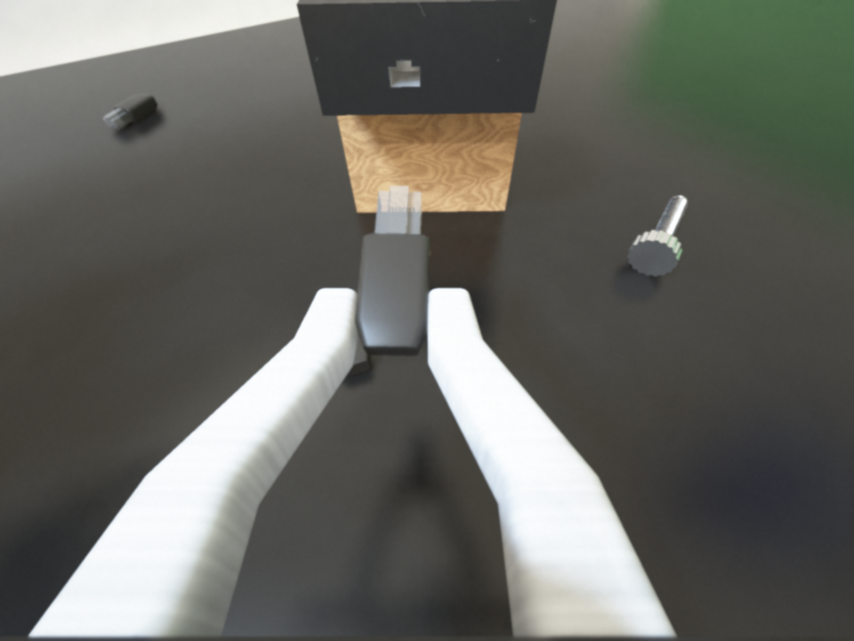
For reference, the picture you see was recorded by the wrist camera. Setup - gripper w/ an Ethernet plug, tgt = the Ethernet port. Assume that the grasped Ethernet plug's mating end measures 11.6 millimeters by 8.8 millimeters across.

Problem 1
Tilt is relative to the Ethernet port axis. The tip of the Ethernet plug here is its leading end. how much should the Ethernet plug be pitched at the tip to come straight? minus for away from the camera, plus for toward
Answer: -16°
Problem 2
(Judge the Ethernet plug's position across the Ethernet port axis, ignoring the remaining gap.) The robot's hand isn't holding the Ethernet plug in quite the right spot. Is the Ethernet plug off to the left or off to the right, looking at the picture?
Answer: It's off to the right.
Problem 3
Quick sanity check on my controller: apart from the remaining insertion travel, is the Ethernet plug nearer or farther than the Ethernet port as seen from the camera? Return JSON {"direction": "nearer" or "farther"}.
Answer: {"direction": "nearer"}
